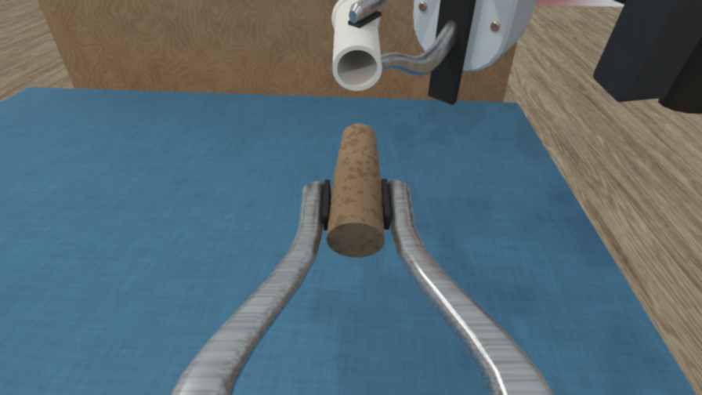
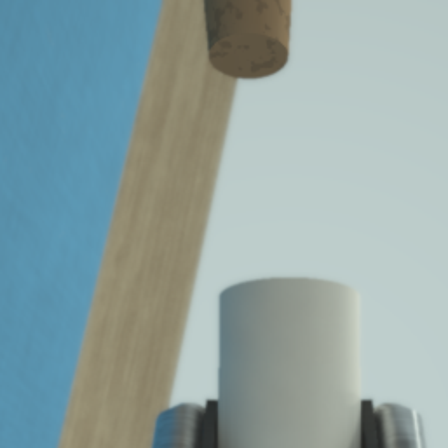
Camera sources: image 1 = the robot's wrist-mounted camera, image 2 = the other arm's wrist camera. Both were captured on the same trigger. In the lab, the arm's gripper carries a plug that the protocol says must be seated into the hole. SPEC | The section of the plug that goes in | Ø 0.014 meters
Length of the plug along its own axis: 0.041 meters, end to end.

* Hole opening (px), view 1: (357, 69)
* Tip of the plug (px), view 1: (358, 137)
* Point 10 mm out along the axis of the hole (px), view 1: (357, 83)
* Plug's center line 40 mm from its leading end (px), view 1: (355, 236)
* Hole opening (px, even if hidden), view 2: (289, 298)
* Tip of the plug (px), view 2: (248, 57)
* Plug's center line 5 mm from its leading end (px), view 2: (248, 23)
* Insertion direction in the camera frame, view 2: [0.00, 0.99, -0.13]
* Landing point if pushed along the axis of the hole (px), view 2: (247, 298)
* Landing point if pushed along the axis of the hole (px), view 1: (357, 82)

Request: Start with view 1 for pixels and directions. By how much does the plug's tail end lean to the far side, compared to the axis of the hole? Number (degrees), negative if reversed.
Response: +1

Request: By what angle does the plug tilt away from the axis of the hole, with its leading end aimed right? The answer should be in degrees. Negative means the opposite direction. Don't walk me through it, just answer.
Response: +2

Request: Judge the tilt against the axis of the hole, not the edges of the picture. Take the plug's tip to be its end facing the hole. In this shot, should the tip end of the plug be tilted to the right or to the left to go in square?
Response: It should be tilted to the left.

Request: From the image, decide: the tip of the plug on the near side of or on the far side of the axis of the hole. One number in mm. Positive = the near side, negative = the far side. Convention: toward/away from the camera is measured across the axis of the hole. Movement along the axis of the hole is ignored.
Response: -5

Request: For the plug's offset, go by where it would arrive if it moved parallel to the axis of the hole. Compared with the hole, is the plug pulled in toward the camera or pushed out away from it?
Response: Pushed out
